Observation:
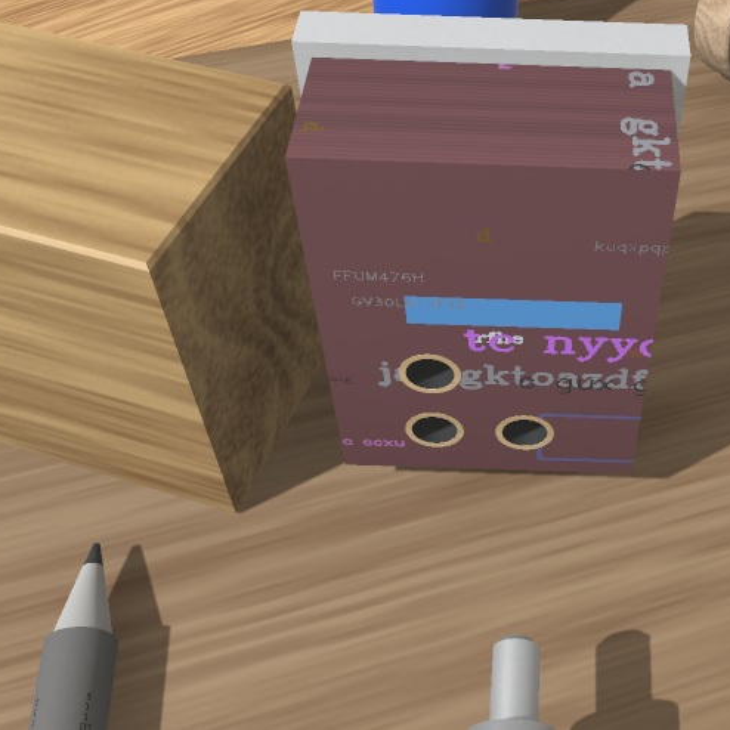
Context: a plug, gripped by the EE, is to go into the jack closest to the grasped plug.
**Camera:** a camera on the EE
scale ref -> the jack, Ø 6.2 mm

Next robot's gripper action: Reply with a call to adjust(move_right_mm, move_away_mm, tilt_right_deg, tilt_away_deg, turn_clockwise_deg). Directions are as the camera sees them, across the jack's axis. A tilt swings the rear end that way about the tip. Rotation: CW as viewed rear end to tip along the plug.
adjust(0.1, 0.1, 0, -1, 0)

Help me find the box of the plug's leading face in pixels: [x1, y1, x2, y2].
[500, 634, 532, 648]

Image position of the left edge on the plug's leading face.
(500, 641)

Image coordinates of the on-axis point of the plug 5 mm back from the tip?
(515, 683)

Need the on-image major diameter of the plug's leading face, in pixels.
32

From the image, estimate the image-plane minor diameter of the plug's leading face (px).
14

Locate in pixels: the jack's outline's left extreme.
(502, 432)

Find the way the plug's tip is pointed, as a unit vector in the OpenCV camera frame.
[0.02, -0.77, 0.64]

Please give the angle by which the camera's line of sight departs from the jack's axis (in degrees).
55

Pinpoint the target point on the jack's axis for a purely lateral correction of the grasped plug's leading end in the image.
(517, 642)

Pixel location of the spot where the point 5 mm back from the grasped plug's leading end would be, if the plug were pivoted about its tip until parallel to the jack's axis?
(515, 683)

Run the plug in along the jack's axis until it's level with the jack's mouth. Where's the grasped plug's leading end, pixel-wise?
(524, 432)
